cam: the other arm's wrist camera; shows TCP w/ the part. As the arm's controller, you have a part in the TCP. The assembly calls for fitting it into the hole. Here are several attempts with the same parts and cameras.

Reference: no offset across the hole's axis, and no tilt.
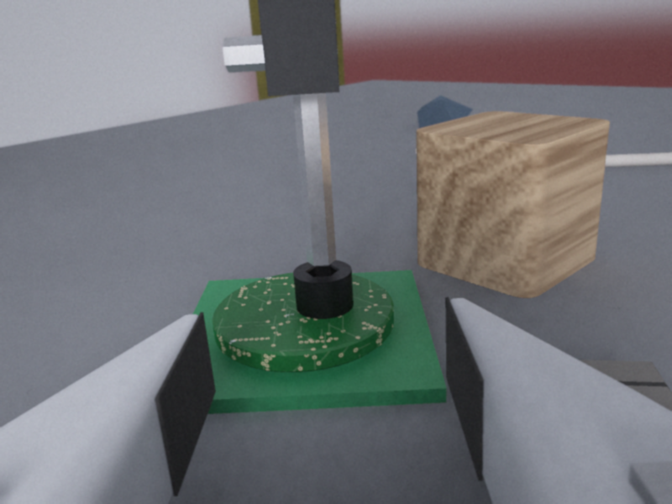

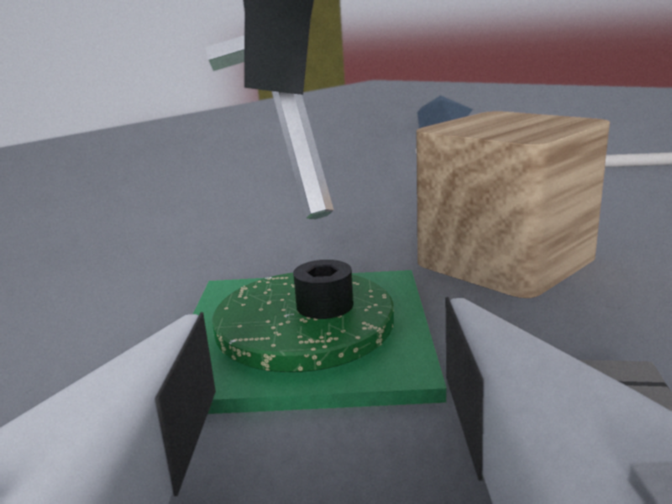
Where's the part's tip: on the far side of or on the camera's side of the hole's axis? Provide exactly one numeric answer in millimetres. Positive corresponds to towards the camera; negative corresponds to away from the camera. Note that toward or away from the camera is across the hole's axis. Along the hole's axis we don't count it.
-6.7
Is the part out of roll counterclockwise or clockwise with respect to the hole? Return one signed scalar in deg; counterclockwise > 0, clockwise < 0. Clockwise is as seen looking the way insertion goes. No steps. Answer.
0.0
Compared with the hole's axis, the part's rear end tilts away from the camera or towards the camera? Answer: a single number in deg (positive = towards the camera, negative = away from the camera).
-32.1
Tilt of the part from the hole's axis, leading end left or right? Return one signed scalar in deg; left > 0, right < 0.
-10.8
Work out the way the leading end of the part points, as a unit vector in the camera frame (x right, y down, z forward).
[0.26, 0.95, -0.18]
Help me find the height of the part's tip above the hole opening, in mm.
12.4 mm

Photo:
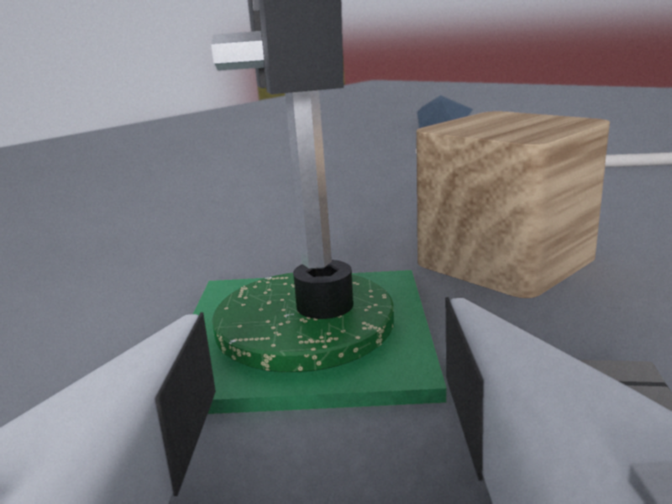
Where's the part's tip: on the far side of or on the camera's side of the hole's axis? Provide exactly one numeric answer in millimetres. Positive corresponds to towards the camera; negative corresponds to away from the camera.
3.6
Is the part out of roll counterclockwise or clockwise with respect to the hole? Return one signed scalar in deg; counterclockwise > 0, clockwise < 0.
1.5
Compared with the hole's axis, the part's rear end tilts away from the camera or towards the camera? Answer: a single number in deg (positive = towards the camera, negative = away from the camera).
0.8
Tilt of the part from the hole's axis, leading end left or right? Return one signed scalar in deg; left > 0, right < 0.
-0.5
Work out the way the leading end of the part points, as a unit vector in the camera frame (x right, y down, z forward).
[0.07, 0.92, 0.38]
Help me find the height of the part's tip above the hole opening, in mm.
3.4 mm

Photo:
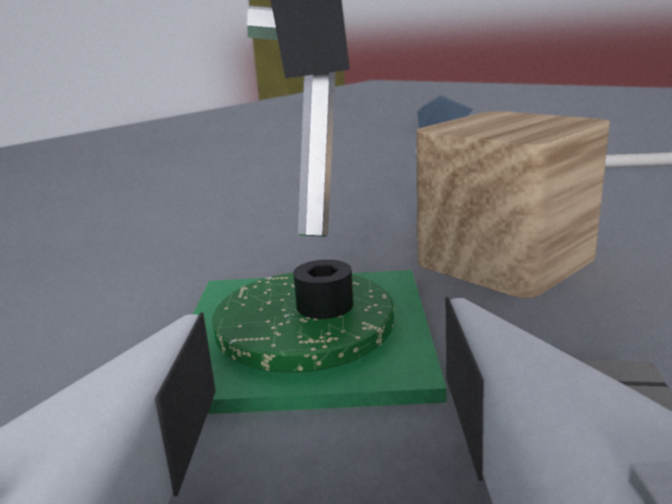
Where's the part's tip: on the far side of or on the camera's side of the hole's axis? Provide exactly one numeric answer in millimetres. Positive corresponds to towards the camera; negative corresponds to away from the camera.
1.2
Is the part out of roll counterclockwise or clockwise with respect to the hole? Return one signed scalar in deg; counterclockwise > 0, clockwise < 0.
6.8
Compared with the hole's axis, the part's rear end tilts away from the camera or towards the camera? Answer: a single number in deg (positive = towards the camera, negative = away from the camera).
-19.6
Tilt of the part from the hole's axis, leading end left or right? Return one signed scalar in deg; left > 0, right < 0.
6.8
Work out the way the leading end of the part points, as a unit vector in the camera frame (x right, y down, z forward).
[-0.04, 1.00, 0.03]
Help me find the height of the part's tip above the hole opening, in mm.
9.8 mm

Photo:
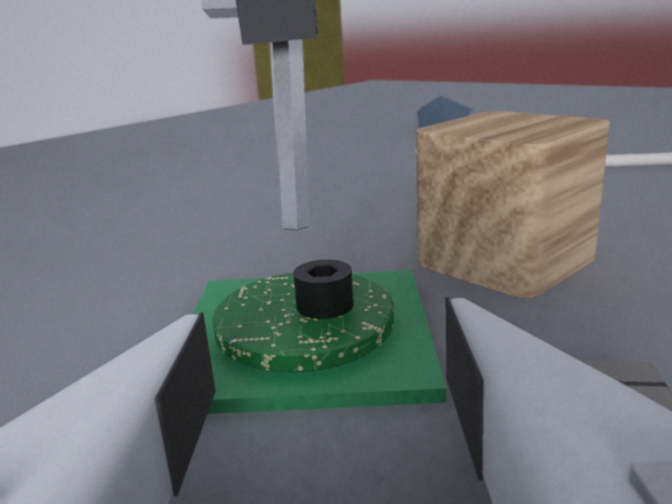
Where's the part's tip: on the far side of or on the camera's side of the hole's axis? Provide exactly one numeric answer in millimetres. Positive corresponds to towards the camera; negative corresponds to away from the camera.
3.3
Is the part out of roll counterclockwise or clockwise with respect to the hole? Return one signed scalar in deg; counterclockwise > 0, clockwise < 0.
-16.9
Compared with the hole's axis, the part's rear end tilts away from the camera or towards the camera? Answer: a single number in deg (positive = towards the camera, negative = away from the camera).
-1.5
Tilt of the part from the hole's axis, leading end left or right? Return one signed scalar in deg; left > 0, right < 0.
2.2
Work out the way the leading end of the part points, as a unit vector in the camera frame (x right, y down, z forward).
[0.02, 0.94, 0.34]
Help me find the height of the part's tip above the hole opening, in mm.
13.4 mm

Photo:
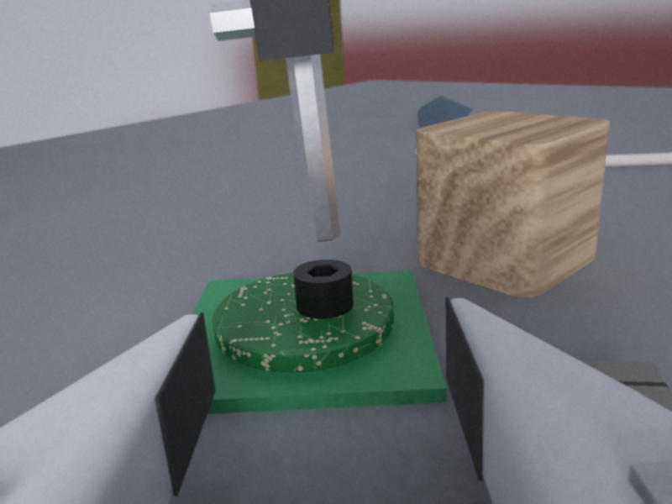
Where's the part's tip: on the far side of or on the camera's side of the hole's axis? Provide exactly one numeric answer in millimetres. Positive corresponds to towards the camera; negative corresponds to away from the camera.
3.4
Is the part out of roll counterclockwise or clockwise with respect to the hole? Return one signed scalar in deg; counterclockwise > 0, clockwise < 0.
0.0
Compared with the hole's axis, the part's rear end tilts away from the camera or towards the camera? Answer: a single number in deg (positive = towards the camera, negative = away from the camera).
-0.3
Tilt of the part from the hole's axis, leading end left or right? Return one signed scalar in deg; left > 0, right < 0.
-2.9
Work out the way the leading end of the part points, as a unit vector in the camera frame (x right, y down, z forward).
[0.11, 0.93, 0.36]
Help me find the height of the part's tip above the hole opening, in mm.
10.1 mm

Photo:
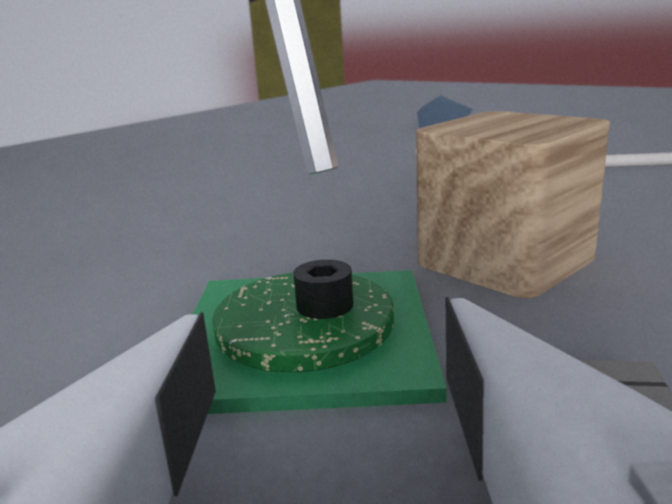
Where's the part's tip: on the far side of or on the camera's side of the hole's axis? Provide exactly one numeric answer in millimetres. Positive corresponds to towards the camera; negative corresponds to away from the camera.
2.6
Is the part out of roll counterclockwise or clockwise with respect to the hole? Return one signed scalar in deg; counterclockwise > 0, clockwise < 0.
9.1
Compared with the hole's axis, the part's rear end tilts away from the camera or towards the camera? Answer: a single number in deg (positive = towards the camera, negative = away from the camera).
-11.4
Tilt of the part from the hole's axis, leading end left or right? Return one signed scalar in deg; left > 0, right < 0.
-9.5
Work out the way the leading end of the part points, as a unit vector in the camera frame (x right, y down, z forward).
[0.23, 0.96, 0.17]
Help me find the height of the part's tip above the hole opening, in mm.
26.0 mm

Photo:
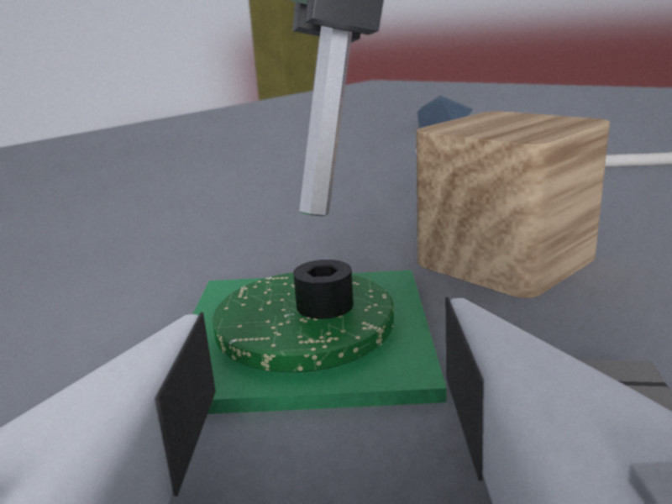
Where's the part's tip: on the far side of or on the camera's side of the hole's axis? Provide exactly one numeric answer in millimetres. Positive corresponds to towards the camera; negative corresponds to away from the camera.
1.6
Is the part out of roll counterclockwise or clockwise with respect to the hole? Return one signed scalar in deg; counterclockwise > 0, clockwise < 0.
16.3
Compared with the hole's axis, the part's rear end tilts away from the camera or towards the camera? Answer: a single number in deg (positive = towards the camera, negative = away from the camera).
-11.1
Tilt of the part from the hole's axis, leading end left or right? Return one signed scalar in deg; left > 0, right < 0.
11.3
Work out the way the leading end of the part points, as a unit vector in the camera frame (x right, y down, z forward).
[-0.13, 0.98, 0.17]
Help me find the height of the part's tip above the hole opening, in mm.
15.5 mm
